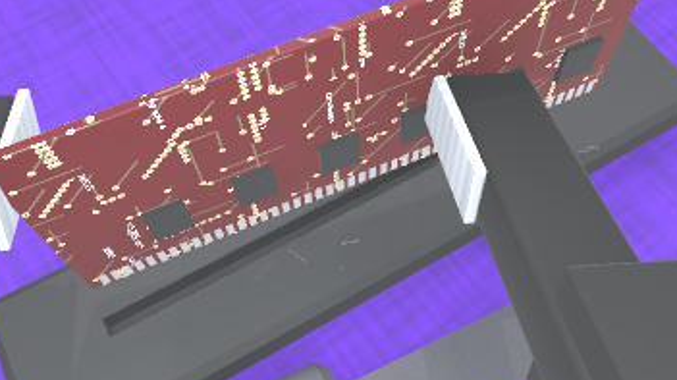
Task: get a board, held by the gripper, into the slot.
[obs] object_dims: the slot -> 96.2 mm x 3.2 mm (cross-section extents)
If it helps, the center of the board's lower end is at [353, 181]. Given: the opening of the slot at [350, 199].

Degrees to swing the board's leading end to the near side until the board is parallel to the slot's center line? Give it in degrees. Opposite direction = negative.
0
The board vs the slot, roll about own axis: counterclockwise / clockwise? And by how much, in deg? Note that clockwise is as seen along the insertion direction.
clockwise, 8°
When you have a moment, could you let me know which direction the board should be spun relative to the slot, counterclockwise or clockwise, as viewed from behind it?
Counterclockwise
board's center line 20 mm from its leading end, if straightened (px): [365, 124]
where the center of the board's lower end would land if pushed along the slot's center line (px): [349, 202]
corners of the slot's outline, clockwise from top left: [108, 315], [546, 88], [556, 100], [115, 332]
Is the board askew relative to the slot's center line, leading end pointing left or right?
right
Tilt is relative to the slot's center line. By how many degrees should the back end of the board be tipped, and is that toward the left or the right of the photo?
6°, toward the right.
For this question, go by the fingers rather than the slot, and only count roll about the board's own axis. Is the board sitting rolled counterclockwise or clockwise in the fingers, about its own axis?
counterclockwise
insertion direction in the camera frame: [-0.01, 0.50, 0.87]
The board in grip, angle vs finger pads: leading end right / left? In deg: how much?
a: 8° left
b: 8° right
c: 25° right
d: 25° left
b
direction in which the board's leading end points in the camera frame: [0.10, 0.52, 0.85]
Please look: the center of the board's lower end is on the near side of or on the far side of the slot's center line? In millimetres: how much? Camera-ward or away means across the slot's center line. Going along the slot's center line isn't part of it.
near side, 0.6 mm
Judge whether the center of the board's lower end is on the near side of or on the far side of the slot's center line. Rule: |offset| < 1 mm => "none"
none
